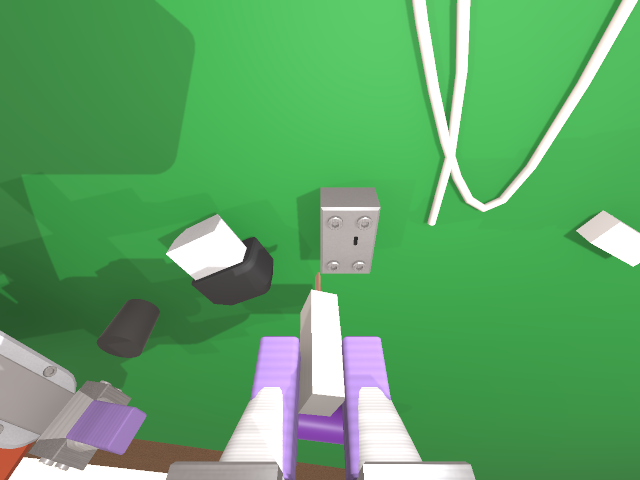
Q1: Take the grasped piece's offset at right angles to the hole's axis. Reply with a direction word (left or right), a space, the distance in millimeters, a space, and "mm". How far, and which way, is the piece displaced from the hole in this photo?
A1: left 14 mm

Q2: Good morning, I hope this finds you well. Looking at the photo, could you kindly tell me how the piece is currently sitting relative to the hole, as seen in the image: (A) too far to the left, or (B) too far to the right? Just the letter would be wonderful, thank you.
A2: A

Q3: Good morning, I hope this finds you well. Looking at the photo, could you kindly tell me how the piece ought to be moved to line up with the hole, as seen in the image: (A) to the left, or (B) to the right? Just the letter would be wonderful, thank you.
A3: B

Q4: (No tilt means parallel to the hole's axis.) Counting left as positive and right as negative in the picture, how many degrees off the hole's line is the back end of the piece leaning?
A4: -1.9°

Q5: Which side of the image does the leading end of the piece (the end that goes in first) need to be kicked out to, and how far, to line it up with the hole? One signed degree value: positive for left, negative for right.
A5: -1.9°

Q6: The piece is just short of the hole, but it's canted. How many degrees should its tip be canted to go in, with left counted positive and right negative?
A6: -1.9°

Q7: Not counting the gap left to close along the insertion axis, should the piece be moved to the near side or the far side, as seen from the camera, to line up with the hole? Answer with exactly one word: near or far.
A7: near
